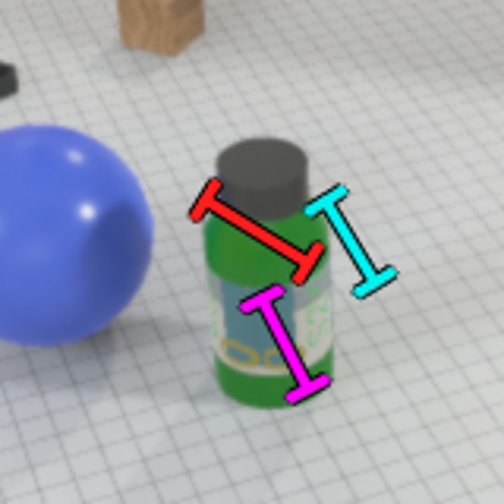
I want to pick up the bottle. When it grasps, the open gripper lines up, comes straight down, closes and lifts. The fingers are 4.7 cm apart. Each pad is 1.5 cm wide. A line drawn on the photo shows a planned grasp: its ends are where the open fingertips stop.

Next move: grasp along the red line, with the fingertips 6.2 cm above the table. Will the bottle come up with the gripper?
Yes.
